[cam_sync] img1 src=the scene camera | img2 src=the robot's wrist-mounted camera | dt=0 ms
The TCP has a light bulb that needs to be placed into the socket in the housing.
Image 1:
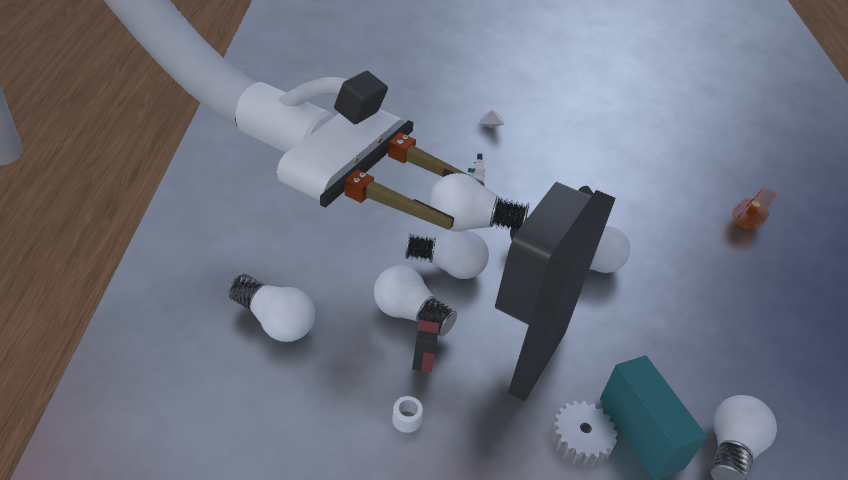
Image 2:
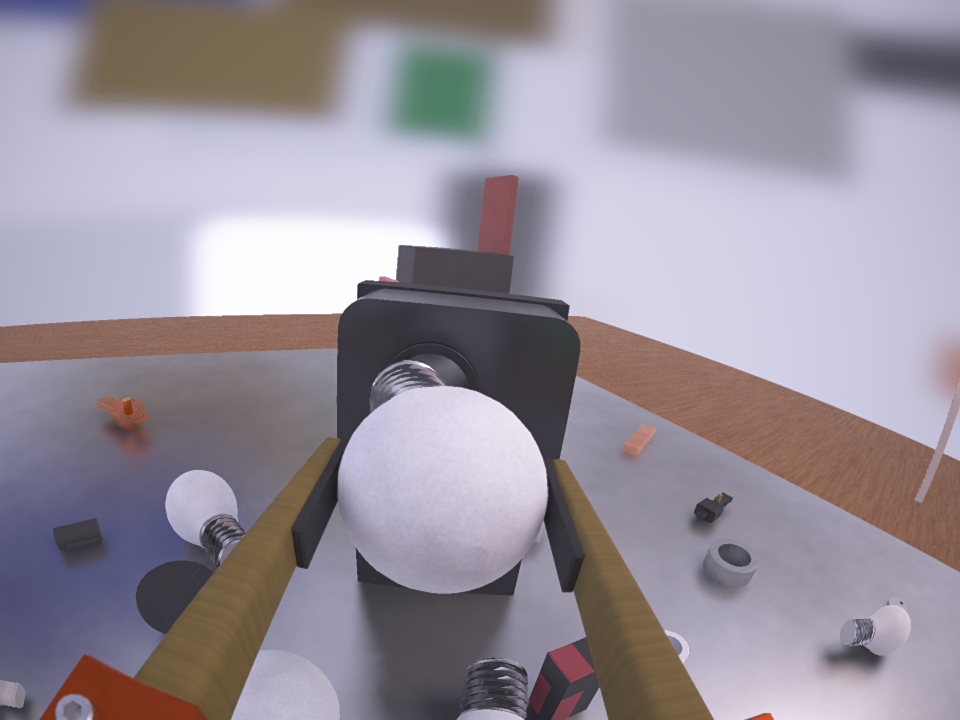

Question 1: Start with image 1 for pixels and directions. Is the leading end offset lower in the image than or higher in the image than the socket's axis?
Higher
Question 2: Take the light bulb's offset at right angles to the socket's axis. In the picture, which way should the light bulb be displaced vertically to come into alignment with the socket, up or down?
Down
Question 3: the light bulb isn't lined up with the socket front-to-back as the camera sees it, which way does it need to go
forward, toward the camera
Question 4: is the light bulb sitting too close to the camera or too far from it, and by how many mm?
too far from the camera, 5.0 mm
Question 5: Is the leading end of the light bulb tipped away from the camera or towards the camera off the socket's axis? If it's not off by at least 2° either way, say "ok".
Away
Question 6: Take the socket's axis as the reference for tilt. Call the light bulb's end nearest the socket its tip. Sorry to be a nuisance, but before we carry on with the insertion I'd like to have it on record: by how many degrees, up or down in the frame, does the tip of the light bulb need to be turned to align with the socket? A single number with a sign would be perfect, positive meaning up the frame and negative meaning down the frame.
-11°
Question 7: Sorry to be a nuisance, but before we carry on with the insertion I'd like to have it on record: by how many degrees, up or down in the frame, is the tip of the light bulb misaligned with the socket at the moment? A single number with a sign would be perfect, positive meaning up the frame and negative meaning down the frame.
+11°
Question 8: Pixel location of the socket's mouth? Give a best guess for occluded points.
(530, 227)
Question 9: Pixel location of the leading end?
(526, 218)
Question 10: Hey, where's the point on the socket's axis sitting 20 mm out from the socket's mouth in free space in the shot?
(507, 217)
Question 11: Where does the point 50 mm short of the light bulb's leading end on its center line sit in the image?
(463, 203)
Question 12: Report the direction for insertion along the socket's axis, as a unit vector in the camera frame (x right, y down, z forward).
[0.85, 0.42, -0.31]
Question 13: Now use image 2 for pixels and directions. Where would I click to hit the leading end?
(407, 395)
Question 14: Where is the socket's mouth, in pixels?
(429, 391)
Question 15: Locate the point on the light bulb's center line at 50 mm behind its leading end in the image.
(437, 477)
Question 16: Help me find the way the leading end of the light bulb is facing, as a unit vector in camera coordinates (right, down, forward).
[-0.29, -0.31, 0.91]
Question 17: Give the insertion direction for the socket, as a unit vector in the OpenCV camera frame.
[-0.03, -0.27, 0.96]
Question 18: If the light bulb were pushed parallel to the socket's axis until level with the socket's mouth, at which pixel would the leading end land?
(409, 388)
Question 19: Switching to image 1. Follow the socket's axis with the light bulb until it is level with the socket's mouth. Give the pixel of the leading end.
(534, 222)
